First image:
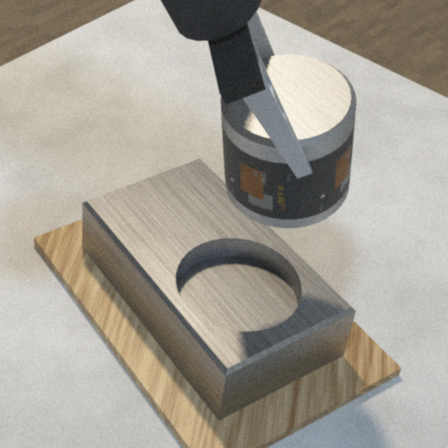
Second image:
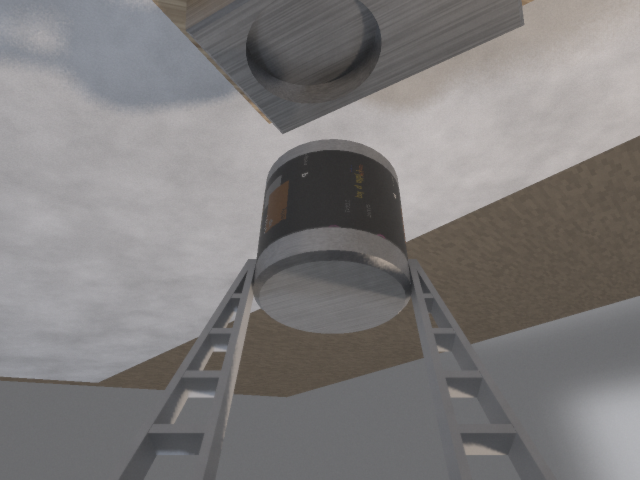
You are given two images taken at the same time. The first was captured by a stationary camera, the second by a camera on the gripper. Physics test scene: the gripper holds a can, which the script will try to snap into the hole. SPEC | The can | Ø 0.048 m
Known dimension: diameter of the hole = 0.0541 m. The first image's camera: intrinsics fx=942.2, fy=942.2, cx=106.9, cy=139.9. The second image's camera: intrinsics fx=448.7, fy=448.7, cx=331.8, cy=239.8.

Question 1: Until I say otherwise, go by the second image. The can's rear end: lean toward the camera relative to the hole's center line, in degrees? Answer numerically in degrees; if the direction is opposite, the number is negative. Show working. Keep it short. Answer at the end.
Leading end at (332, 186)
30 mm back along its center line: (332, 253)
If it were straight, that would be at (343, 259)
The difference has a component of 6.6 px toward the camera
At about 1.31 px/mm, that's 6.6 / 1.31 = 5.0 mm
Its rear end leans asin(5.0 / 30) = 10° that way, so its leading end points away from the camera
So: 10
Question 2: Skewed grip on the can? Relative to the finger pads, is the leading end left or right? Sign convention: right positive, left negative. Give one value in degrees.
0
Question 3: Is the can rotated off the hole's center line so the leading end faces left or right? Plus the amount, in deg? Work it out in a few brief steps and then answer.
Leading end at (332, 186)
30 mm back along its center line: (332, 253)
If it were straight, that would be at (343, 259)
The difference has a component of 9.6 px left
At about 3.02 px/mm, that's 9.6 / 3.02 = 3.2 mm
Its rear end leans asin(3.2 / 30) = 6° that way, so its leading end points right
So: Right, 6 degrees
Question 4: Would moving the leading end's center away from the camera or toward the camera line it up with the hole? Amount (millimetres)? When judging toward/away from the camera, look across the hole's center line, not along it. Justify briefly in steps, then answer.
The second image: leading end at (332, 186), hole at (314, 53)
The first image: leading end at (286, 183), hole at (238, 282)
Let g be the gap along the axis, d the offset away from the second image's camera, and s the offset to the right in the second image
s ≈ -0.8 mm
In the second image it looks 45.6 mm out along the axis: 0.64 g + 0.77 d = 45.6
In the first image it looks 12.6 mm across the axis (right is positive): 0.93 d - 0.37 s = 12.6
Solving: g = 55.3 mm, d = 13.2 mm
So: Toward, 13.2 mm
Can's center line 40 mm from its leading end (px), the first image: (287, 111)
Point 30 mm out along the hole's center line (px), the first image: (246, 232)
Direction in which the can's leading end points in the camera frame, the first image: [0.13, 0.69, 0.72]
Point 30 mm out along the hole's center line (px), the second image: (322, 108)
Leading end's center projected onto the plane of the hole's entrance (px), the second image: (316, 79)
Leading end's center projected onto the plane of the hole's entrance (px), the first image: (268, 280)
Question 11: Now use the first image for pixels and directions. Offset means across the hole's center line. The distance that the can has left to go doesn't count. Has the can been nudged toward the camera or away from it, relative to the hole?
Away from it
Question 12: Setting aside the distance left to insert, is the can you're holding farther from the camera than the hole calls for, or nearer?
Farther
